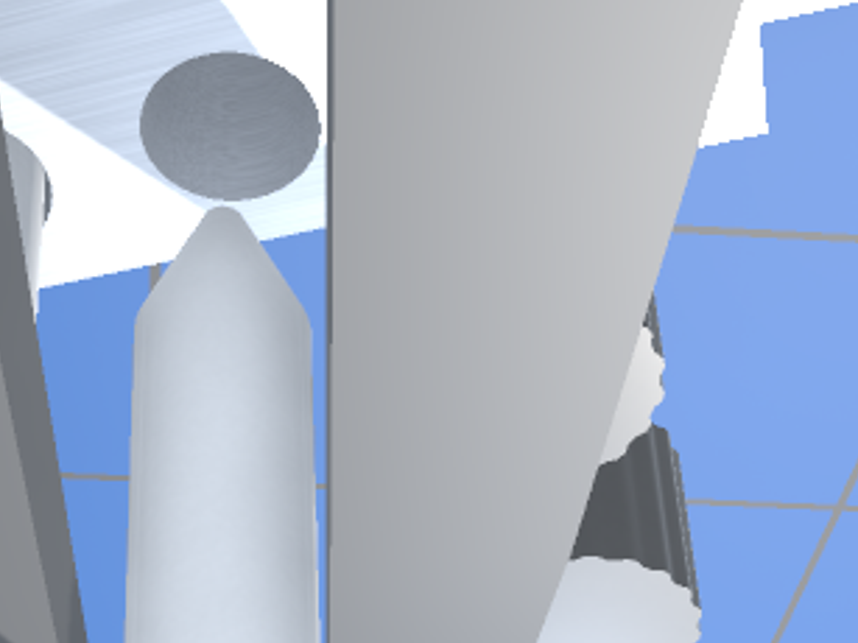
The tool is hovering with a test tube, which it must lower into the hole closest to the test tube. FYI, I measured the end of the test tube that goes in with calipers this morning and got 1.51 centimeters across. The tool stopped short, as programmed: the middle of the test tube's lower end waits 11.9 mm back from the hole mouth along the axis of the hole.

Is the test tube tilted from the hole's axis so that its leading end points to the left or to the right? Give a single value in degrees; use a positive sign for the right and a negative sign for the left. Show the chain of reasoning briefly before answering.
Leading end at (222,222)
30 mm back along its center line: (222,483)
If it were straight, that would be at (222,484)
The difference has a component of 0.2 px to the right
At about 12.29 px/mm, that's 0.2 / 12.29 = 0.0 mm
Its rear end leans asin(0.0 / 30) = 0° that way
Final answer: 0
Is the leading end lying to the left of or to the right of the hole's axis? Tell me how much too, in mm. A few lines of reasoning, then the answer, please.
Leading end at (222,222), hole at (230,129)
Gap along the axis ≈ 11.9 mm
Pushed straight in, it lands at (222,130)
Its miss has a component of 7.6 px to the left
Scale that way ≈ 10.92 px/mm
Offset = 7.6 / 10.92 = 0.7 mm
Final answer: 0.7 mm left
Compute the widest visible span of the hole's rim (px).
181
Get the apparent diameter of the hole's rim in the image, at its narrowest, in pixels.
148
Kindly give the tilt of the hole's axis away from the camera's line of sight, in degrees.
40
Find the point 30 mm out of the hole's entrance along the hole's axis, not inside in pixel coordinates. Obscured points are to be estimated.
(230,373)
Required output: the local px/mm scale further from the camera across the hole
8.9
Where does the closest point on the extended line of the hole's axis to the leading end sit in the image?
(230,221)
